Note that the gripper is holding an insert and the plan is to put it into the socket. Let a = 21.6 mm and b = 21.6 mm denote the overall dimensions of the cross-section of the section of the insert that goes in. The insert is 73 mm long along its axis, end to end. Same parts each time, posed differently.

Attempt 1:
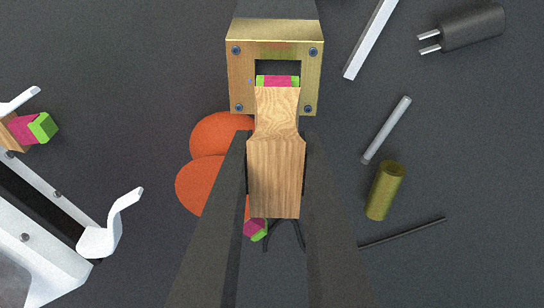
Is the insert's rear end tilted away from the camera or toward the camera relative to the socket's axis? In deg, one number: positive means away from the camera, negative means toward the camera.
0

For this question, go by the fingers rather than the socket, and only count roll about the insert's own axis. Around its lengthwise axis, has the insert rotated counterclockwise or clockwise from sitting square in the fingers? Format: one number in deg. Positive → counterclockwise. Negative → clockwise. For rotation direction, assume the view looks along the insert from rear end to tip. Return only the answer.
0

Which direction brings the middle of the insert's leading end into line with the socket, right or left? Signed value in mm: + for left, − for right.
0

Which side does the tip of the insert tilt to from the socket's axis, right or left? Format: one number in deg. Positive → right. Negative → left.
0

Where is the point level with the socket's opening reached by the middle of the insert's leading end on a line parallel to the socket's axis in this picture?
(277, 81)

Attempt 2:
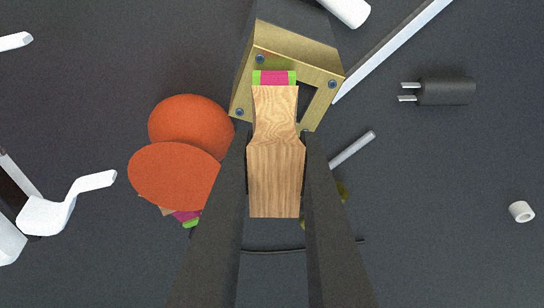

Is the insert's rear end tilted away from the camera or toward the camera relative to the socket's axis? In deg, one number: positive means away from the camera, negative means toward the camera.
1

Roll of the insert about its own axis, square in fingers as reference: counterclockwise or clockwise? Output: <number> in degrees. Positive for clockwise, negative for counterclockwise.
0

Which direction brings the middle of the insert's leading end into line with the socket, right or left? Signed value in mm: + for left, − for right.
-7

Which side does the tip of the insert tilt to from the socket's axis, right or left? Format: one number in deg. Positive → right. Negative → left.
0

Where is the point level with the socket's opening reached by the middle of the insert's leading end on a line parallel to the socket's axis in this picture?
(273, 83)

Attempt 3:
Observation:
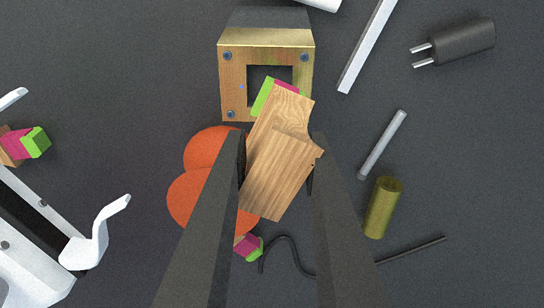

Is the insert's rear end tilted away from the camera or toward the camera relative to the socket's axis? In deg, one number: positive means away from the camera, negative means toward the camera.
0

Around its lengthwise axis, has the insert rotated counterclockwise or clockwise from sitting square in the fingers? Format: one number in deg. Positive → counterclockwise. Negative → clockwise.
-24

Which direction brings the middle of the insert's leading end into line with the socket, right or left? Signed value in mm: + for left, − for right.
5

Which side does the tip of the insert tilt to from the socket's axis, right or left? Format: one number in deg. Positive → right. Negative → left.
0

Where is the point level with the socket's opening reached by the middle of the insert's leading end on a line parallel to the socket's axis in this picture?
(277, 91)

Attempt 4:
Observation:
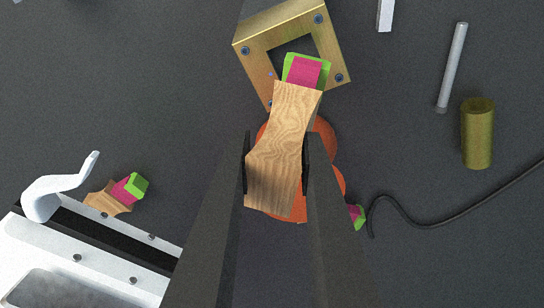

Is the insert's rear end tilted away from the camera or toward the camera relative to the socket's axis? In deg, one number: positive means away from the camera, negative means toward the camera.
14

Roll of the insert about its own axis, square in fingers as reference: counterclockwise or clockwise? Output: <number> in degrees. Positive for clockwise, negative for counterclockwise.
4

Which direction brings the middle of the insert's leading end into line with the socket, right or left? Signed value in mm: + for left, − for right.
5

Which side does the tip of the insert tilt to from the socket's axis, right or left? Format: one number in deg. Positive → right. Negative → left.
16

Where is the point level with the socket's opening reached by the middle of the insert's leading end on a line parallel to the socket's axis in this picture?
(305, 58)

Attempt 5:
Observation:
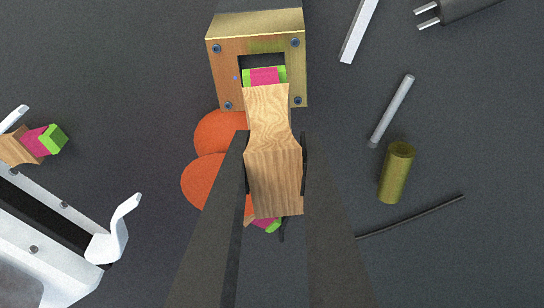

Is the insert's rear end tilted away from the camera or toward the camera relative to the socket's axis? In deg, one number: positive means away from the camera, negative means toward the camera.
3

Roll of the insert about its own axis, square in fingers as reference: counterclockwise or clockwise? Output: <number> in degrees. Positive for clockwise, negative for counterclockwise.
-5

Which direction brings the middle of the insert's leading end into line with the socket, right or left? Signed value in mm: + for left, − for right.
1

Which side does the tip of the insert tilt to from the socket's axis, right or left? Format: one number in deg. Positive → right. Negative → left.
-6

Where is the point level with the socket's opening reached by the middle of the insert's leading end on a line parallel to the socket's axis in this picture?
(265, 72)

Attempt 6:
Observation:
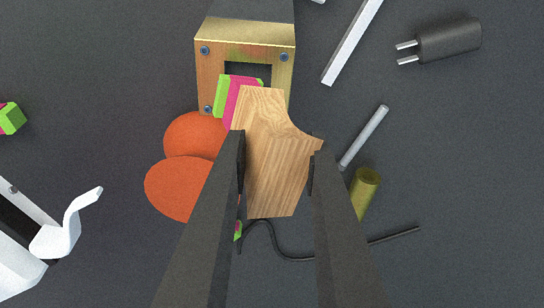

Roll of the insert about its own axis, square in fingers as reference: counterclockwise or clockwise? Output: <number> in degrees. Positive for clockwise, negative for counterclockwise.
16

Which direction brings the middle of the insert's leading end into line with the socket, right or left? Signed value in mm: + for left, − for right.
-6

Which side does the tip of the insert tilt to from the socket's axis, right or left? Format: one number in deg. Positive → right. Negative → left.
-21

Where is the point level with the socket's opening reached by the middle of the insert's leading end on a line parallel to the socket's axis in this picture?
(235, 84)
